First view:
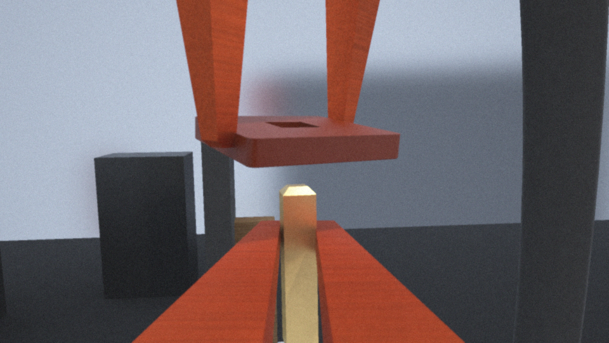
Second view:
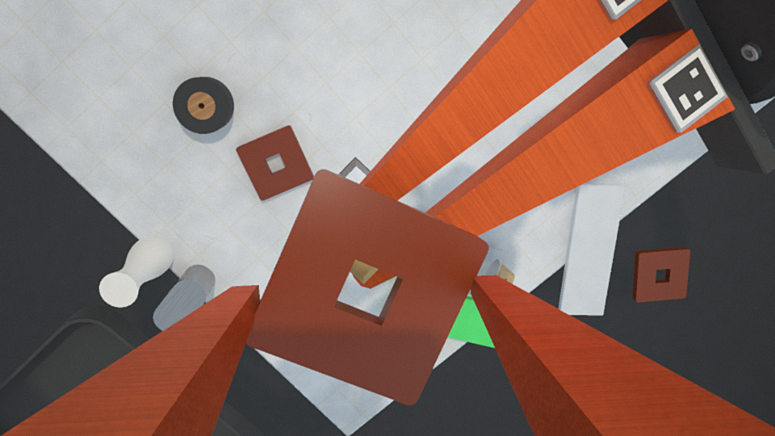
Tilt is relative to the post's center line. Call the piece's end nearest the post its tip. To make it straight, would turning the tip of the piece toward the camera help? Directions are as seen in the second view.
Yes
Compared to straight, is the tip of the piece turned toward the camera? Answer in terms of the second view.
No
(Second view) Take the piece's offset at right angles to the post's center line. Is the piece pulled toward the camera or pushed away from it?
pushed
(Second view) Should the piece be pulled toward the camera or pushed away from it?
pulled
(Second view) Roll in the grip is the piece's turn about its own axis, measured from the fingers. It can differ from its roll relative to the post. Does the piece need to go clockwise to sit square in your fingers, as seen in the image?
No
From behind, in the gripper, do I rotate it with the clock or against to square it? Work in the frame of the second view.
against
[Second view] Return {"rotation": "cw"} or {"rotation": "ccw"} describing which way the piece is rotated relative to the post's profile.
{"rotation": "ccw"}
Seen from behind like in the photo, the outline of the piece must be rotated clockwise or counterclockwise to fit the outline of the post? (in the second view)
clockwise
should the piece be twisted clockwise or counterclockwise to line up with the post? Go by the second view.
clockwise
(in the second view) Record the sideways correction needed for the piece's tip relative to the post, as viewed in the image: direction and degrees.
Right, 3°
